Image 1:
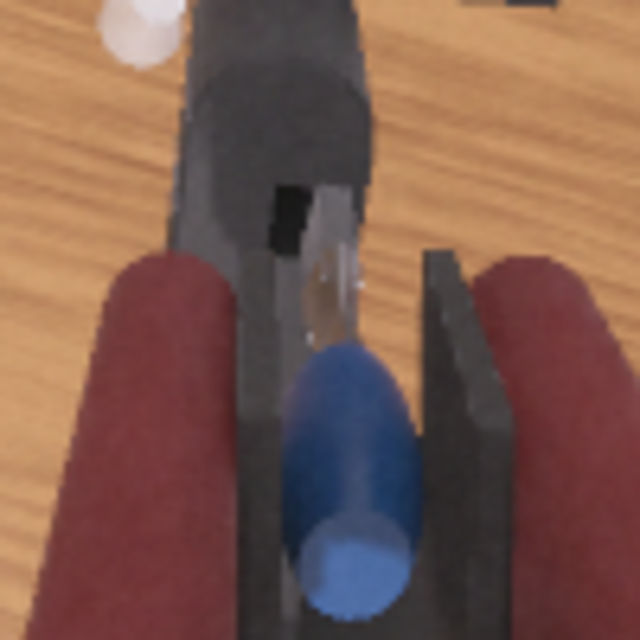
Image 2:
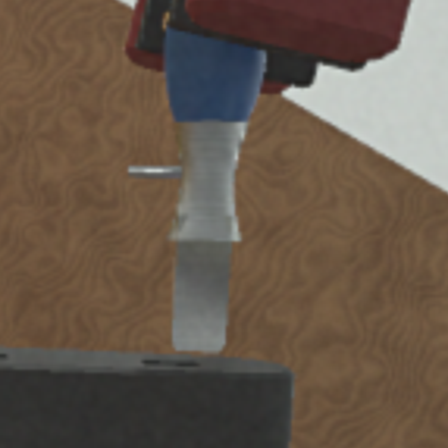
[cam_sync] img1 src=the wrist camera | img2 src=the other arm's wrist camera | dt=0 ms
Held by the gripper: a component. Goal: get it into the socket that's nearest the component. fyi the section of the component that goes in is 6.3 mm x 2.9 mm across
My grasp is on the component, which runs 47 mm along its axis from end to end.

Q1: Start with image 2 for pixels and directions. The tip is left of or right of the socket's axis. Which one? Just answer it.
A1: Right

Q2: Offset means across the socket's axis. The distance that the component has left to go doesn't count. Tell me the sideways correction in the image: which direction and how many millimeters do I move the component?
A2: Left, 3.0 mm

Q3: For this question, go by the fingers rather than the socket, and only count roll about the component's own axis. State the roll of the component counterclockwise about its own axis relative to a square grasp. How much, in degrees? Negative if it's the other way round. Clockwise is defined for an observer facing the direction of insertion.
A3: -14

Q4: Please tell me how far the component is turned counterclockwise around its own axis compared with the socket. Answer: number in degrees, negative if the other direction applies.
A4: -7

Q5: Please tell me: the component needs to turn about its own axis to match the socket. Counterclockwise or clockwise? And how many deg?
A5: 7 degrees counterclockwise

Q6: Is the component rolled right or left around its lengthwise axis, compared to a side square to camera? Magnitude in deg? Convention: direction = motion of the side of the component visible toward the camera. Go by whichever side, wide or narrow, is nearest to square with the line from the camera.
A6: Hard to tell from this view: somewhere between 9 degrees left and 19 degrees right. I'd look again from closer, or from another side.

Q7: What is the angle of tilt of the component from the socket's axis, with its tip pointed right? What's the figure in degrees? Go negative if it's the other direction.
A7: 0

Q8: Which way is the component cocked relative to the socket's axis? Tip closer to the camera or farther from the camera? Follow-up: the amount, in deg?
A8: 0 degrees

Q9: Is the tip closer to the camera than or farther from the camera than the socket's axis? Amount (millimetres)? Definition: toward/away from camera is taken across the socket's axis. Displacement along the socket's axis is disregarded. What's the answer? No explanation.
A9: 1.9 mm closer

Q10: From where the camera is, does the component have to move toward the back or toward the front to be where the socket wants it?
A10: back
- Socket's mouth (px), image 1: (291, 222)
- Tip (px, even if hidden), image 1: (325, 211)
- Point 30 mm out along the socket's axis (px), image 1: (300, 417)
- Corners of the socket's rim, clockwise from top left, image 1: (276, 183), (318, 188), (307, 260), (265, 255)
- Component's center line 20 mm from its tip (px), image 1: (335, 333)
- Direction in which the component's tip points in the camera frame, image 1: [0.05, -0.32, 0.95]
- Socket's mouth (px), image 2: (170, 363)
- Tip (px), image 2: (196, 350)
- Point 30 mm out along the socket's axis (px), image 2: (184, 127)
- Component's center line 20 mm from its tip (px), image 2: (206, 189)
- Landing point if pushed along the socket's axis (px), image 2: (195, 367)
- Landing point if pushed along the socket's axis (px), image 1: (324, 200)
